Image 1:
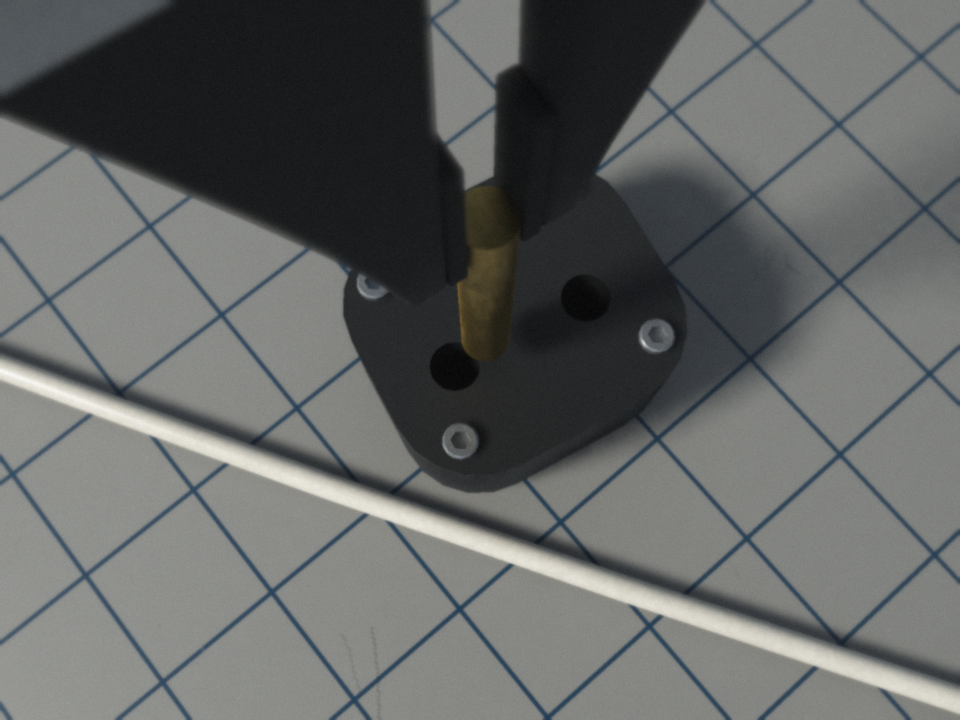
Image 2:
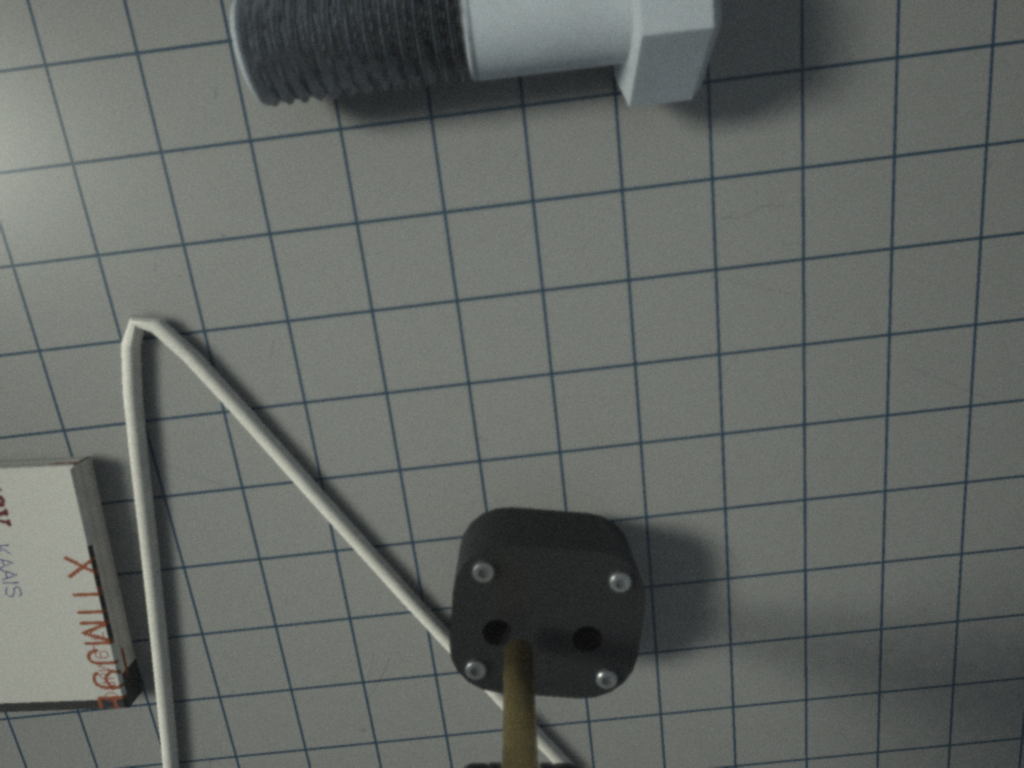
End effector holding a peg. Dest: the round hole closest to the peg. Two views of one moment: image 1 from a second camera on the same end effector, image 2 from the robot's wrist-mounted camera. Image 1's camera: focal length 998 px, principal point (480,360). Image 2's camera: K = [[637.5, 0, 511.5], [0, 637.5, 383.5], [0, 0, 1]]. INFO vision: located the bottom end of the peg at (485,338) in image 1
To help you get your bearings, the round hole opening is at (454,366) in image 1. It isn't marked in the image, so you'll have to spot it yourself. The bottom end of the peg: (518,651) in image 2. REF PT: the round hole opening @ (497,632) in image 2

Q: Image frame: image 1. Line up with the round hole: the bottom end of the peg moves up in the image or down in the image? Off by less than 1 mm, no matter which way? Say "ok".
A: down

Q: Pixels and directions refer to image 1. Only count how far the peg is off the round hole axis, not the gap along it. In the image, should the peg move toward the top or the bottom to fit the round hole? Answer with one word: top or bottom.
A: bottom

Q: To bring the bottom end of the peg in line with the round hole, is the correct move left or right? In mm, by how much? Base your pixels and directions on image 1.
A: left, 3.5 mm

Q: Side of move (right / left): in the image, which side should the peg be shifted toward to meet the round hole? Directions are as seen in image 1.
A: Left

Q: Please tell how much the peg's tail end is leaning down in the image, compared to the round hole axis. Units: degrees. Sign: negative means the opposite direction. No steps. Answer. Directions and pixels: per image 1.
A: 0
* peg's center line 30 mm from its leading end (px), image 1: (486,236)
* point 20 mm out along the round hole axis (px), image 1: (449,314)
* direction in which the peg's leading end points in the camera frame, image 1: [0.00, 0.25, 0.97]
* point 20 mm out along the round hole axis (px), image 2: (494,710)
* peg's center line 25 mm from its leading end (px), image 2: (520,763)
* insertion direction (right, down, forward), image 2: [0.00, -0.25, 0.97]
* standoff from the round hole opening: 5.0 mm
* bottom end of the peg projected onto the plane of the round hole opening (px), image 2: (518,634)
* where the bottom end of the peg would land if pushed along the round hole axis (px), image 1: (485,350)

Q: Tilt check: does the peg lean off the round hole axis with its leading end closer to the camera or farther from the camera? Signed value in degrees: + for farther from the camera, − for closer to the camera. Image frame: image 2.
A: 0
